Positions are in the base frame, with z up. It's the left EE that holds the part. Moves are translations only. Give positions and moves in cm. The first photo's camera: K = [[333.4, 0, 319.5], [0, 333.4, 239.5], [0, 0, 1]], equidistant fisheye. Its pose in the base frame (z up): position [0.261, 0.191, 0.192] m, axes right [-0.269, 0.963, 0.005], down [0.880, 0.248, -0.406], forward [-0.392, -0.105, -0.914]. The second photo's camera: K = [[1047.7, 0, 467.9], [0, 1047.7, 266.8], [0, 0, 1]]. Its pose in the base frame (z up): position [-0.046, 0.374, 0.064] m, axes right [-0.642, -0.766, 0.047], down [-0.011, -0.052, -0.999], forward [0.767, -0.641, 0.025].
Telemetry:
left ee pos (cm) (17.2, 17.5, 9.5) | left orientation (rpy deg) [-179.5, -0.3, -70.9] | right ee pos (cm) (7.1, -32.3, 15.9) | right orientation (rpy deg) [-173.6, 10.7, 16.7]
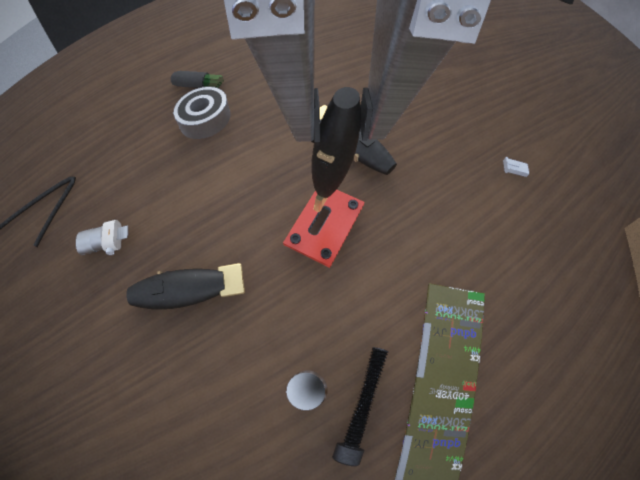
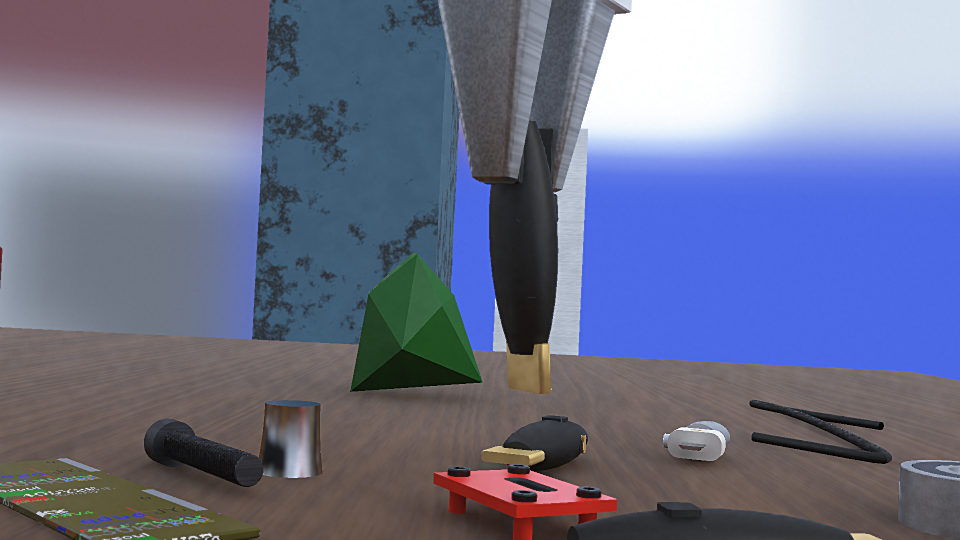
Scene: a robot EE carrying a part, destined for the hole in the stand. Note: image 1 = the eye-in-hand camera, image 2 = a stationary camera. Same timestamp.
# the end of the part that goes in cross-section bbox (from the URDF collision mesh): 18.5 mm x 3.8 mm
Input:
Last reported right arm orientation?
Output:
[-173.6, 10.7, 16.7]

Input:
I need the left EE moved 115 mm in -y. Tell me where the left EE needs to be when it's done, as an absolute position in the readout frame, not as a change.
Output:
(17.2, 6.0, 9.5)
